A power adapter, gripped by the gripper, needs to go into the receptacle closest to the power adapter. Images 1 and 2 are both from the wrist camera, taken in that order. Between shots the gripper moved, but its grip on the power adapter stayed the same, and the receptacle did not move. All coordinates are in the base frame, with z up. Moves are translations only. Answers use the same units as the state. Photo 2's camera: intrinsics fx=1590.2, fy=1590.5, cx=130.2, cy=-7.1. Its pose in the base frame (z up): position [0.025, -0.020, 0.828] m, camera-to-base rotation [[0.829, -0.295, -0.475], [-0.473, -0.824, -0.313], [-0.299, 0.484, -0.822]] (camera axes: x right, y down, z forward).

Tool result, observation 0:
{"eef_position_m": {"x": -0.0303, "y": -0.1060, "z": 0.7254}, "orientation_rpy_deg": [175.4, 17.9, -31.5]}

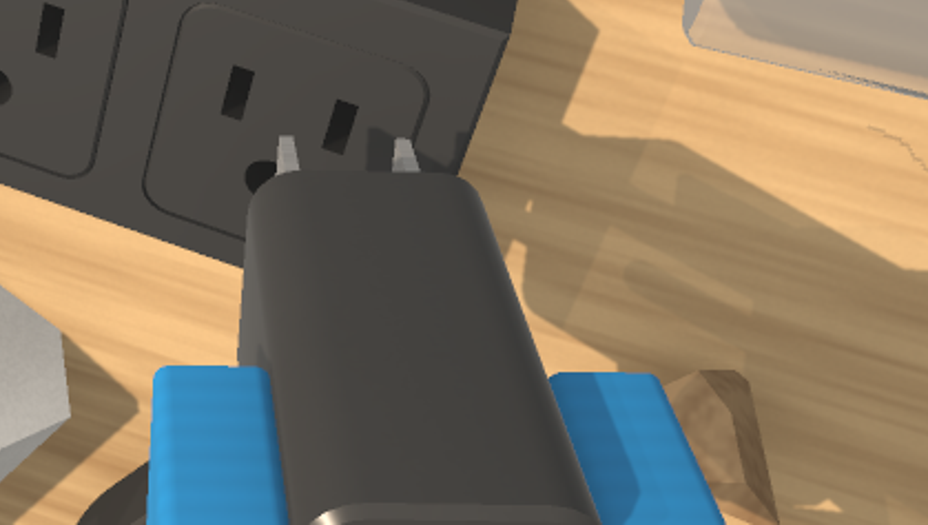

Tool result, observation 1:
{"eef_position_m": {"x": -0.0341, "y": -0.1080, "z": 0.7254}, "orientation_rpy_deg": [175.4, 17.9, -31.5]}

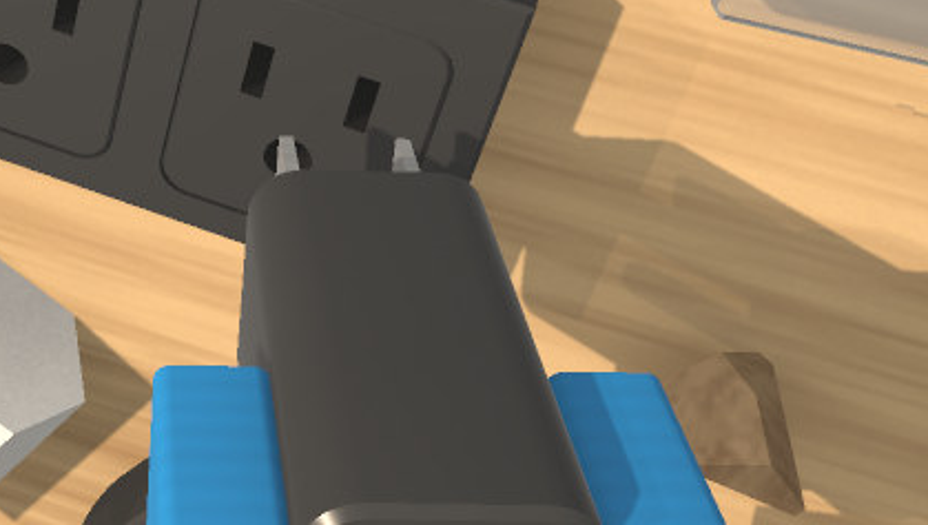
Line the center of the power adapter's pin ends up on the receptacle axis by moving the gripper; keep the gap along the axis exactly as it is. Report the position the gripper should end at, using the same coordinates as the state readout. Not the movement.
{"x": -0.0398, "y": -0.1038, "z": 0.7254}
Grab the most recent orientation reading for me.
[175.4, 17.9, -31.5]
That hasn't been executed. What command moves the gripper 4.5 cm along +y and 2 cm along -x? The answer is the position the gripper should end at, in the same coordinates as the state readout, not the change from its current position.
{"x": -0.0541, "y": -0.0630, "z": 0.7254}
